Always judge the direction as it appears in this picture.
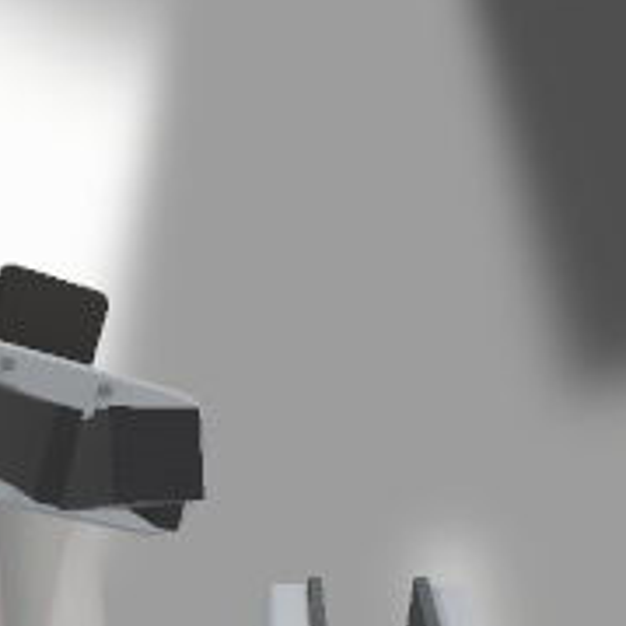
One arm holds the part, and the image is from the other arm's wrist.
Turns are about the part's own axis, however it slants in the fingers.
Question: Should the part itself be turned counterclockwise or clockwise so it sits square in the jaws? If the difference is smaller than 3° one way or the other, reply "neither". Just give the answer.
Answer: clockwise
